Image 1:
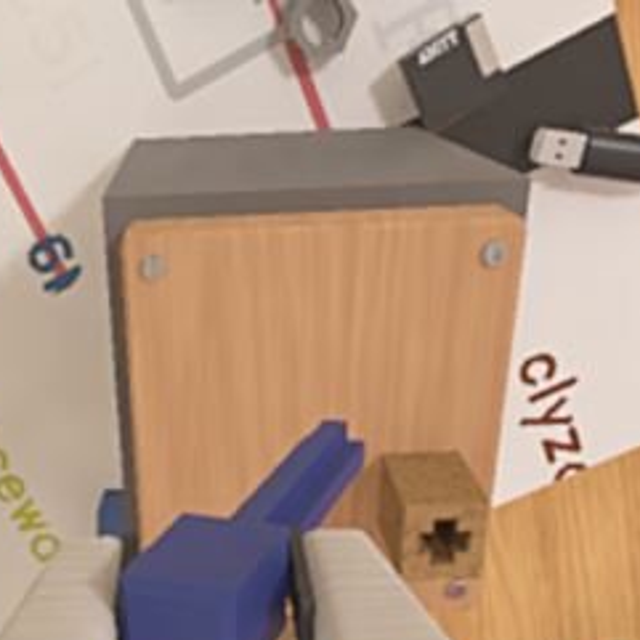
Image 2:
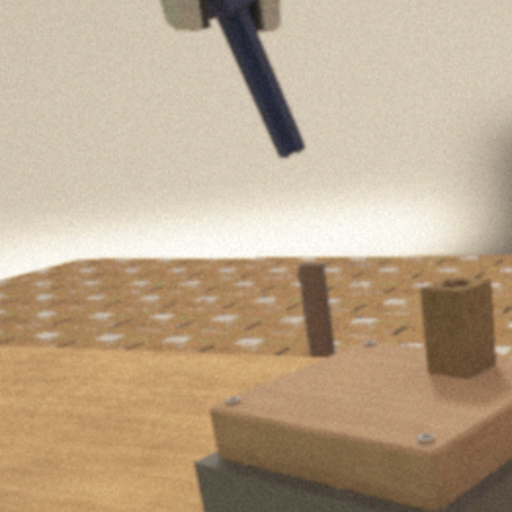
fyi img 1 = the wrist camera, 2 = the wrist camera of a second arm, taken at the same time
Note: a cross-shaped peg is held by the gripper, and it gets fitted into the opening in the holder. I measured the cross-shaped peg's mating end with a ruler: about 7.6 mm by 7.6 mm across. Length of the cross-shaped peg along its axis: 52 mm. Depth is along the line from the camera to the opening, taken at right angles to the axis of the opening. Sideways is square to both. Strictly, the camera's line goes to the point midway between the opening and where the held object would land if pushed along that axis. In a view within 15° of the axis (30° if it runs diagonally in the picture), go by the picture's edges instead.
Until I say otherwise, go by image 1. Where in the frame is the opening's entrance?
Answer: (443, 543)
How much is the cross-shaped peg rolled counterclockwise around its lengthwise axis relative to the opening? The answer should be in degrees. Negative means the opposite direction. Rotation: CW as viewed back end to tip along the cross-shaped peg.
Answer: 0
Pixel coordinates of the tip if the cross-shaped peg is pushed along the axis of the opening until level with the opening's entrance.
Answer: (307, 363)
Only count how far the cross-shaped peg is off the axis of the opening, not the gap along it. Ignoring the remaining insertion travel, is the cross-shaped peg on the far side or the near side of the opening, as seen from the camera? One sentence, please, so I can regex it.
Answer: It is on the near side.
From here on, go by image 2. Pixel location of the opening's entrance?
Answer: (456, 283)
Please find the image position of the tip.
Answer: (292, 151)
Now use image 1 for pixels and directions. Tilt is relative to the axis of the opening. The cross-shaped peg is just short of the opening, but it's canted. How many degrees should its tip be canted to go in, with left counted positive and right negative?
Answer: +20°
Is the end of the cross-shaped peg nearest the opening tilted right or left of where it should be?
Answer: right
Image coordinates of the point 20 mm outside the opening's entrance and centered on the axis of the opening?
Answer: (470, 598)
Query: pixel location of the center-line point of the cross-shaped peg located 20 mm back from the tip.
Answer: (287, 507)
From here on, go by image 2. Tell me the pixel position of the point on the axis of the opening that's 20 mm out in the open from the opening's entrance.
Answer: (450, 210)
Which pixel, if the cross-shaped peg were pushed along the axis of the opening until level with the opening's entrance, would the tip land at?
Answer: (312, 295)
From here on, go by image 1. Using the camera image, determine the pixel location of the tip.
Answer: (335, 448)
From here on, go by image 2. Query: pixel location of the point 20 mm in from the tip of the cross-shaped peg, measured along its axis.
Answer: (259, 76)
